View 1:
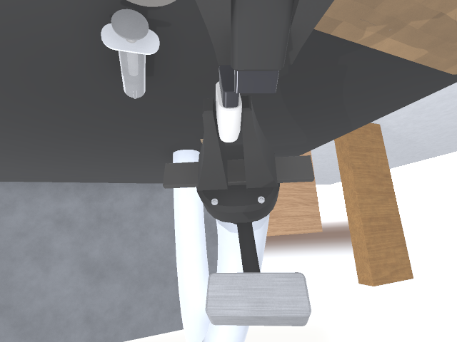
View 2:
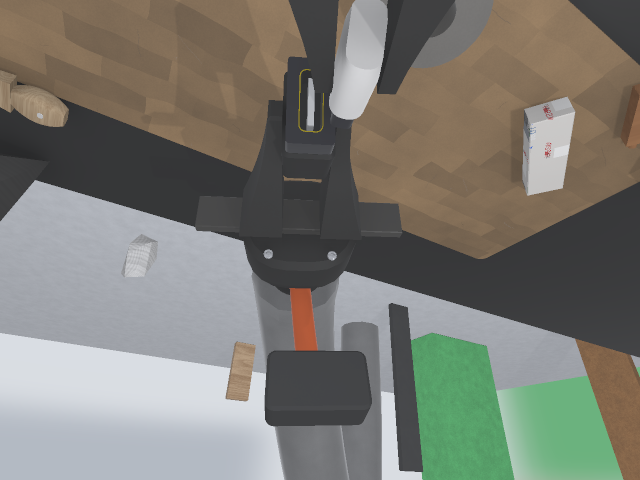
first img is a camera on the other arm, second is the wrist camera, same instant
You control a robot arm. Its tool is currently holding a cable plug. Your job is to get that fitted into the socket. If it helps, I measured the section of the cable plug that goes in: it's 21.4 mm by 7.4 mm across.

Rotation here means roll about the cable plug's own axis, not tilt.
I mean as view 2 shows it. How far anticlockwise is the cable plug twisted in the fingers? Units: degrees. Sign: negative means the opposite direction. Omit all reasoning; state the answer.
-7
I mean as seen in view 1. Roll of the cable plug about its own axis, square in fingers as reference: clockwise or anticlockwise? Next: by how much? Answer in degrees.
anticlockwise, 7 degrees
